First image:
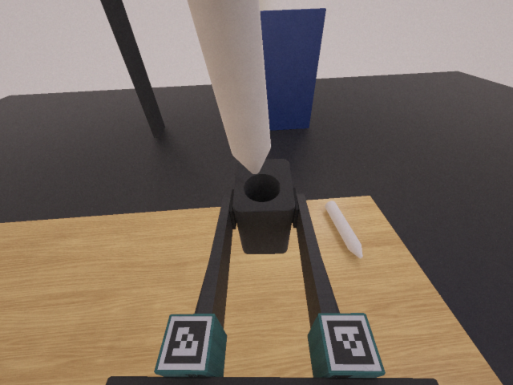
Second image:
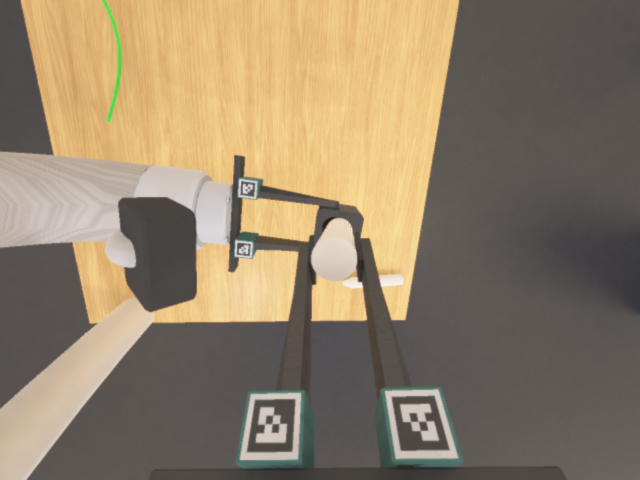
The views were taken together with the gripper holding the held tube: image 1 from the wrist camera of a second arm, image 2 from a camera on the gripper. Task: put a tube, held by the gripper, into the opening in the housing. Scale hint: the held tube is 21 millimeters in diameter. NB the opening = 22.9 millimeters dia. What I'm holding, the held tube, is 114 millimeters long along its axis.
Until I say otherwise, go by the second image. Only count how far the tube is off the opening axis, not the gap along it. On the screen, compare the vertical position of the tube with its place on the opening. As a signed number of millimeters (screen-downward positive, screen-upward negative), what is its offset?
-3.2 mm
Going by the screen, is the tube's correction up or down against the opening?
The correction is down on the screen.
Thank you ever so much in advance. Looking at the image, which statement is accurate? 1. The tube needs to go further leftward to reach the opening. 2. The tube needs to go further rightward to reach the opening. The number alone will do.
1
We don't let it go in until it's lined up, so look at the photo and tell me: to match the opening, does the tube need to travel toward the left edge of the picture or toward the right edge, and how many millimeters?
Toward the left edge, 5.0 mm
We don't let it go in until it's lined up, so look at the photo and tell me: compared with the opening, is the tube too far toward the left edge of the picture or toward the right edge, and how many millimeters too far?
Toward the right edge, 5.0 mm
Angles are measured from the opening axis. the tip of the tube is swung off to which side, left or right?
right
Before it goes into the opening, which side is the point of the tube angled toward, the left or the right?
It's angled toward the right.
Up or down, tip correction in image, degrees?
Up 5°
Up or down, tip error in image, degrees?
Down 5°
